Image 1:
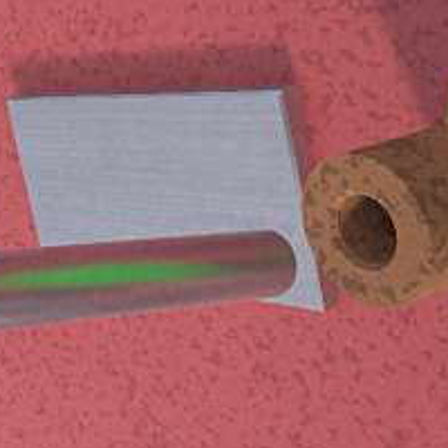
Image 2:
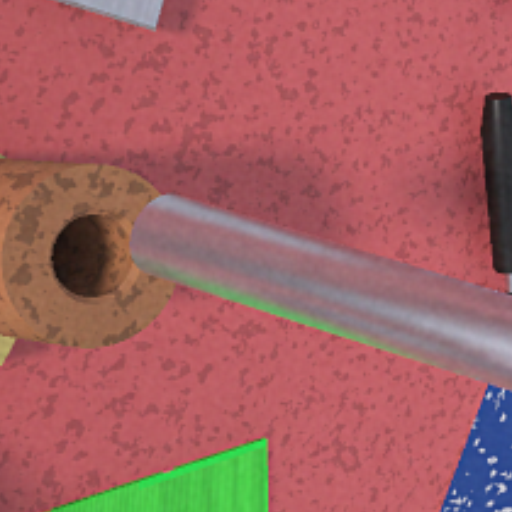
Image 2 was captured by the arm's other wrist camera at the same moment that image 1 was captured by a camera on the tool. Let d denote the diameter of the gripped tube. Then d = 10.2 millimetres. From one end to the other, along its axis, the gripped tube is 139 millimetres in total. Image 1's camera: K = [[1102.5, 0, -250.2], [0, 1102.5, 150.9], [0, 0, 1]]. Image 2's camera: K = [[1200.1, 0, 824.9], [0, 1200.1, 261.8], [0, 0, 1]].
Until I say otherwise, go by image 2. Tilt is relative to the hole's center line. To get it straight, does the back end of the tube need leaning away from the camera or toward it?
Toward the camera
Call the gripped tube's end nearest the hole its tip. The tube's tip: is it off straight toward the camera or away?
Toward, by 12°.
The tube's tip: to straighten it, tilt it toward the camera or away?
Away, by 12°.
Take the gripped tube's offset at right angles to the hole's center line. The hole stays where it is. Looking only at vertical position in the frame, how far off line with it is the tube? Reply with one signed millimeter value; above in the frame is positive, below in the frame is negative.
+3.5 mm
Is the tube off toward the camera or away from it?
toward
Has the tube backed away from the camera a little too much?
No
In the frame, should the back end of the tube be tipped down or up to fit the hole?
up
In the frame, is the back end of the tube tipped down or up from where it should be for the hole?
down
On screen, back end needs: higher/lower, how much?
Higher, 10°
